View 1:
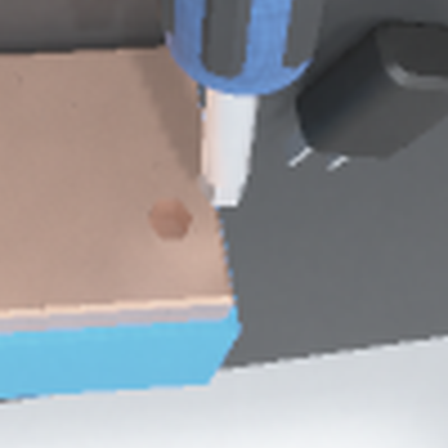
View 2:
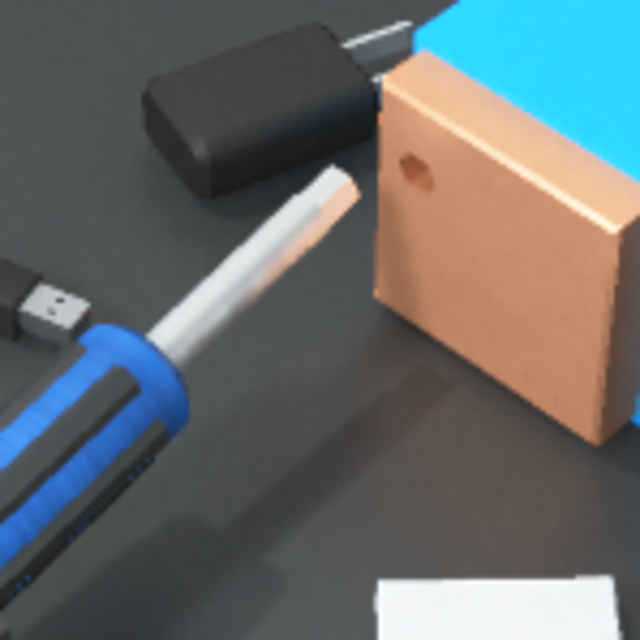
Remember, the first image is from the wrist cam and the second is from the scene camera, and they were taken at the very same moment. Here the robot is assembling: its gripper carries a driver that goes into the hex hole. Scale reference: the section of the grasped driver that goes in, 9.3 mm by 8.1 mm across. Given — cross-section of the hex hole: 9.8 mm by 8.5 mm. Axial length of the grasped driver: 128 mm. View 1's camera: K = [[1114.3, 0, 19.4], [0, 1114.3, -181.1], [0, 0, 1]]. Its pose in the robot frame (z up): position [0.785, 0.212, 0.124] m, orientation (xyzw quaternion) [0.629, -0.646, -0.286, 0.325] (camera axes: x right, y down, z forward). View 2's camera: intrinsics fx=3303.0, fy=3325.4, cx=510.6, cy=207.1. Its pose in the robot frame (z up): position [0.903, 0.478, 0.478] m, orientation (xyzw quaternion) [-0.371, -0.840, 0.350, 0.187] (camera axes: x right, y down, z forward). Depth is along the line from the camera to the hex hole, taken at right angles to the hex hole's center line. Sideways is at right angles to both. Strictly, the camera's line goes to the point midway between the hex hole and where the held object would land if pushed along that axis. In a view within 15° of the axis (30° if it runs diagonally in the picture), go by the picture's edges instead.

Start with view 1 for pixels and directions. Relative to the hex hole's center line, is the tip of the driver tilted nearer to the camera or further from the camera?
nearer

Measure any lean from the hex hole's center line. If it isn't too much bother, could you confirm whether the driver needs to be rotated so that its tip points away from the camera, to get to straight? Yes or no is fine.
Yes

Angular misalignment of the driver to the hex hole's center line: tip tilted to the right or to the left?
right

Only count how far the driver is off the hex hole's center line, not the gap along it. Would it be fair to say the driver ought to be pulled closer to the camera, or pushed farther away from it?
pulled

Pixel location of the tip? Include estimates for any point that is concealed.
(222, 188)

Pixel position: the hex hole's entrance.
(170, 218)

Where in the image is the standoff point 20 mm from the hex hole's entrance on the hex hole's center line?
(180, 184)

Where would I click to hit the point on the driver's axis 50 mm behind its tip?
(235, 62)

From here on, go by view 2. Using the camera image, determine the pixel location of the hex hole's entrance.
(417, 174)

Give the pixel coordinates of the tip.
(342, 183)

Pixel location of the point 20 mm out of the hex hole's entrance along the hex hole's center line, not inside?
(346, 226)

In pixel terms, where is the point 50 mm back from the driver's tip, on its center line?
(174, 342)

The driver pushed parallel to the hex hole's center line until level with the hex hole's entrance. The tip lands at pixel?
(379, 157)

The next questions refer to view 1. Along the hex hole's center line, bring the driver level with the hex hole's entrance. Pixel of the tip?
(215, 206)
